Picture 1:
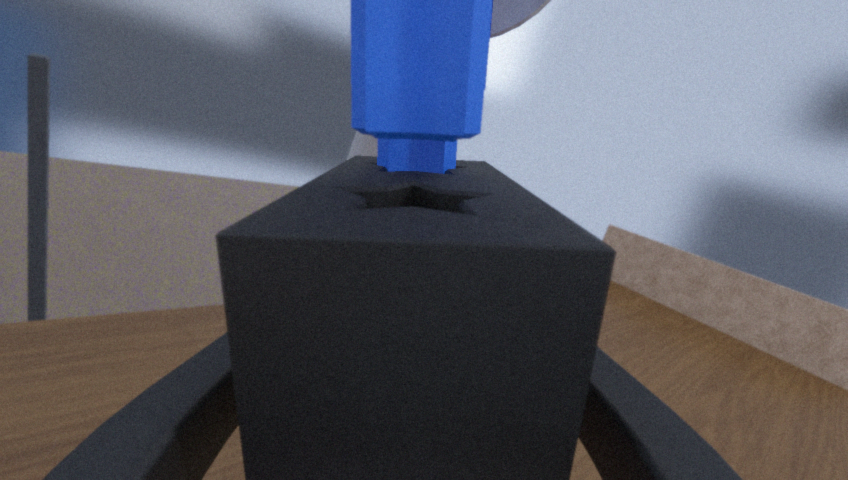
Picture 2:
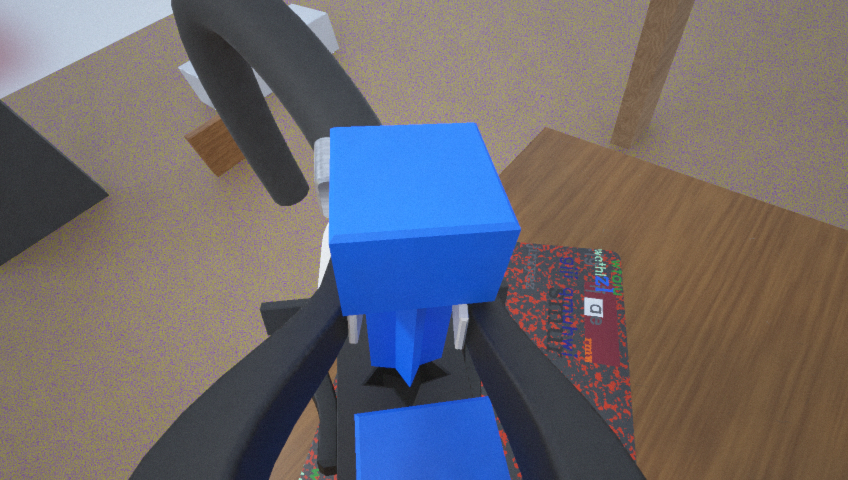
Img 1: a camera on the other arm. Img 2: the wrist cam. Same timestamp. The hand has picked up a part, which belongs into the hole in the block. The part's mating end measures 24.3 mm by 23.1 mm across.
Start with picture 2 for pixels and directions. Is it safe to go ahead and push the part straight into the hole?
Yes. It's lined up and straight, so guide it straight in.
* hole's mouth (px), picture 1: (412, 195)
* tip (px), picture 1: (415, 137)
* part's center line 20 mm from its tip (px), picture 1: (420, 11)
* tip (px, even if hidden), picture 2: (405, 352)
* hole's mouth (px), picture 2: (405, 365)
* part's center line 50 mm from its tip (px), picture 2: (409, 268)
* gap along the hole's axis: 11 mm
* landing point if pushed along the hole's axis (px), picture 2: (404, 364)
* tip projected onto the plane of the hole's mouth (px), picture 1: (413, 195)

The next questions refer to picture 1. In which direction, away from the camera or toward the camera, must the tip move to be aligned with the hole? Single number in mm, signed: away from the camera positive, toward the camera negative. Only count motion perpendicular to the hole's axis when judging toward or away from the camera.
0
